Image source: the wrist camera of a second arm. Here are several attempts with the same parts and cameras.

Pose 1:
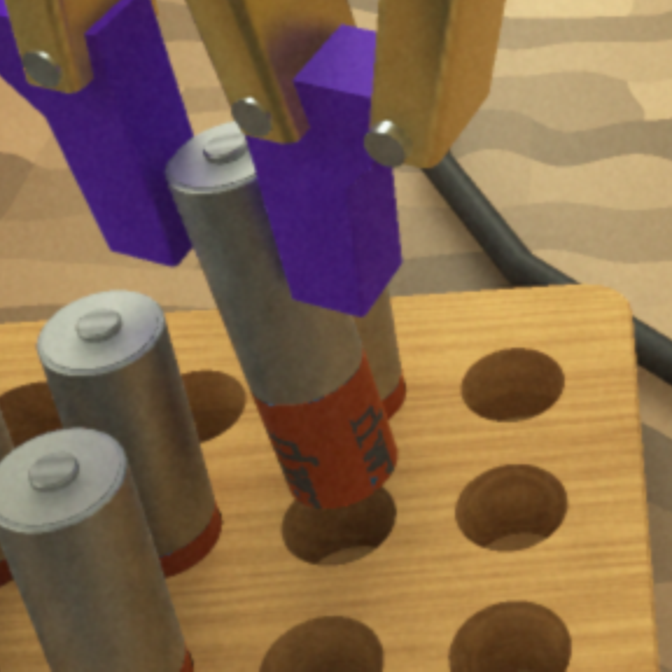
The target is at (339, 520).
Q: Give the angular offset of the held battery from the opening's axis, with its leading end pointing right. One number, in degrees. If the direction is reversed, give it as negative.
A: 6
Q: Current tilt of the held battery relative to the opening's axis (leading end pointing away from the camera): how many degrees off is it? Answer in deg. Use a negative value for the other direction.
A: -5
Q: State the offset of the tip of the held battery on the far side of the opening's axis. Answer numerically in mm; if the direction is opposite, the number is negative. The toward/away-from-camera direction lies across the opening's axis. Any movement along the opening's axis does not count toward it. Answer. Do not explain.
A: 2
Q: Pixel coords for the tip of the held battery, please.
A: (344, 468)
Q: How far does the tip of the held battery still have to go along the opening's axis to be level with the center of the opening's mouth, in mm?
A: 7 mm

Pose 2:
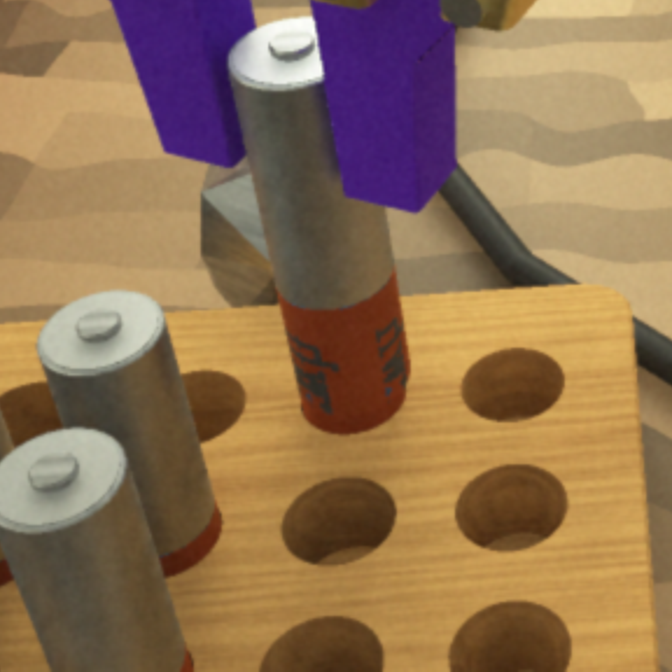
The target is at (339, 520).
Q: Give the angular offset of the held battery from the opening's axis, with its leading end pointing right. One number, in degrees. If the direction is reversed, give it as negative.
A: 0
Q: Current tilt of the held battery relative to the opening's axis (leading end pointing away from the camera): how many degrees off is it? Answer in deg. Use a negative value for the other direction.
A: 0
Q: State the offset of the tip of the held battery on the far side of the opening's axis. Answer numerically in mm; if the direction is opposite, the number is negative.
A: 7
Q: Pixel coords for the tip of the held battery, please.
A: (354, 376)
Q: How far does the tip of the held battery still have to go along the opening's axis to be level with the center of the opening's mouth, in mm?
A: 18 mm
